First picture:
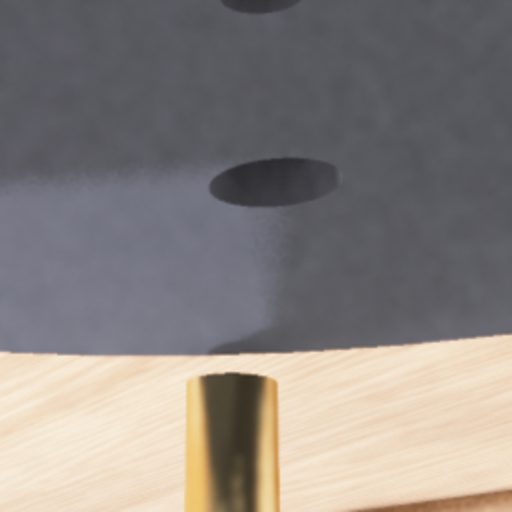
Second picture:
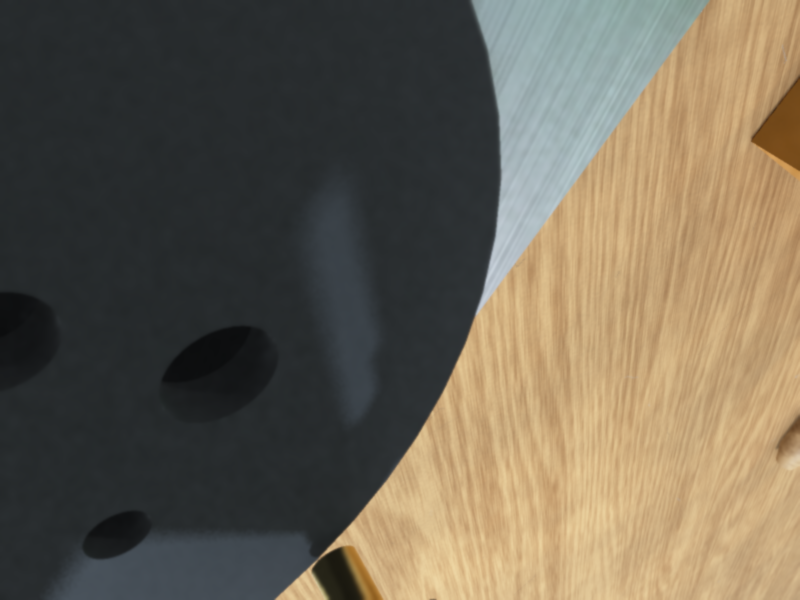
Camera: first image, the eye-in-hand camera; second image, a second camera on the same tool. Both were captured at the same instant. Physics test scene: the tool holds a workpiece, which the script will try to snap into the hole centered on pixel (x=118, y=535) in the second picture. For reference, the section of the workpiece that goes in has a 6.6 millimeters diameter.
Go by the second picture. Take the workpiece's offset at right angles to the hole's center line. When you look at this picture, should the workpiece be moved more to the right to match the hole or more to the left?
left
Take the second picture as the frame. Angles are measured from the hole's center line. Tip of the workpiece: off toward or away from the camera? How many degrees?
Toward, 2.5°
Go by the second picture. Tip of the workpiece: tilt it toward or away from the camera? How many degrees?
Away, 2.5°
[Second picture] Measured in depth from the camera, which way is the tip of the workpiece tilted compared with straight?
Toward the camera
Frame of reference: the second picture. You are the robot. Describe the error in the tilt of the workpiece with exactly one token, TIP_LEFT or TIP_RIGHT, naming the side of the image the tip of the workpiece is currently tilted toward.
TIP_RIGHT
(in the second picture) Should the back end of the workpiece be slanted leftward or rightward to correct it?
It should be slanted rightward.
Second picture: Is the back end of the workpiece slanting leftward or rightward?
It slants leftward.
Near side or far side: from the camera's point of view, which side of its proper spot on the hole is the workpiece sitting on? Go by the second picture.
Far side
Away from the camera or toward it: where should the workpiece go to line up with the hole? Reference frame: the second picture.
Toward it
